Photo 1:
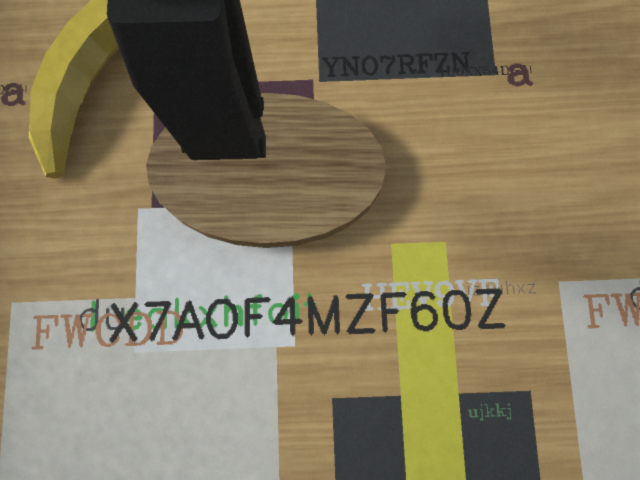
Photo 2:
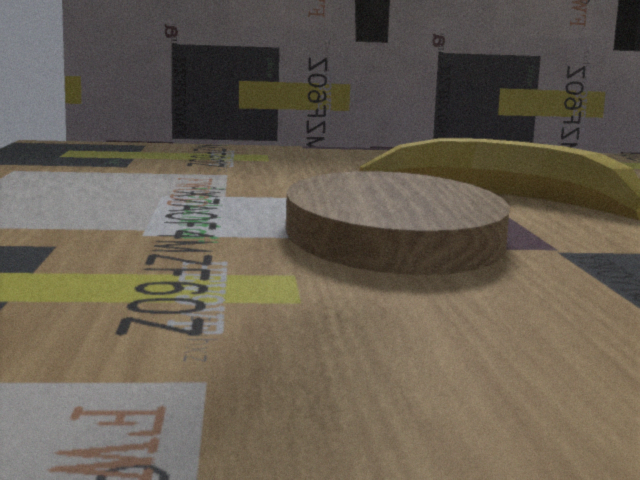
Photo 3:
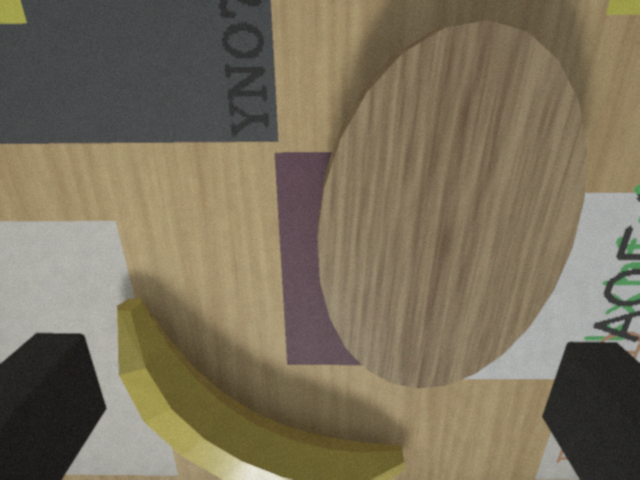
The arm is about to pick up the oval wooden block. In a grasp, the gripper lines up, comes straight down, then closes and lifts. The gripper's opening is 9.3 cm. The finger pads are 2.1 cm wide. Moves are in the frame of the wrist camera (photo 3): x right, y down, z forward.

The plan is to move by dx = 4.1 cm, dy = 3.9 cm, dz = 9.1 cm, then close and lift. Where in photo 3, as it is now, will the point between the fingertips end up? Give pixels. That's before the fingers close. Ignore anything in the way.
(415, 394)

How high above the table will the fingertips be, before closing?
0.6 cm

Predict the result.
The fingers miss it, and close on air.
